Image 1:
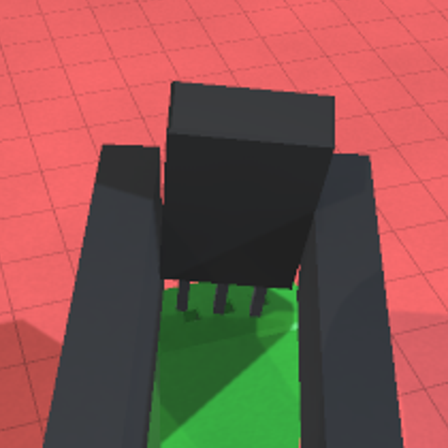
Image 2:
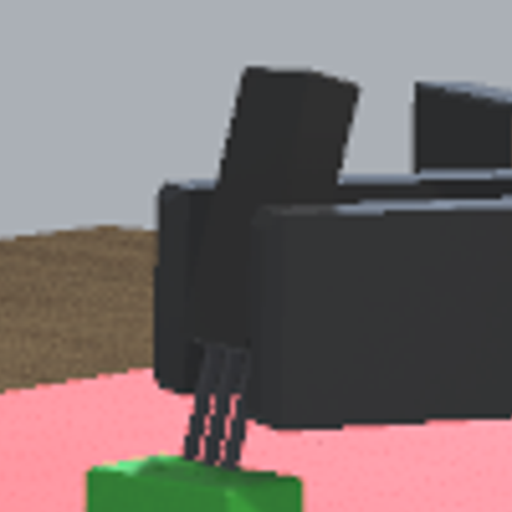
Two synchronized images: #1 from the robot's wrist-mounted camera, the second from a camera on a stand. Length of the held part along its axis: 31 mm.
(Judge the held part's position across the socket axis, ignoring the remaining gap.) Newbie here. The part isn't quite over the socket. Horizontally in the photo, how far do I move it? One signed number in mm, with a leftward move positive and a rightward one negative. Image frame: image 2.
+1 mm

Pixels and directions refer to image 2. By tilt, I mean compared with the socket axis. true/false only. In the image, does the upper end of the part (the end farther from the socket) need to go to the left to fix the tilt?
true

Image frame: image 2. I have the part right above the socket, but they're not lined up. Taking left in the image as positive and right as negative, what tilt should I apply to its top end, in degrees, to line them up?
14°

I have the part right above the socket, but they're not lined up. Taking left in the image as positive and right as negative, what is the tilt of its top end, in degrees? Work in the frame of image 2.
-14°

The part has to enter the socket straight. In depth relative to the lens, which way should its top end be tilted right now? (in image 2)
Toward the lens

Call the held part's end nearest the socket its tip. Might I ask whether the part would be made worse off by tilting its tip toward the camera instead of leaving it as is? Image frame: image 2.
Yes

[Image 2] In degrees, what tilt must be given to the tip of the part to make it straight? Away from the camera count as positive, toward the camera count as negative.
+10°
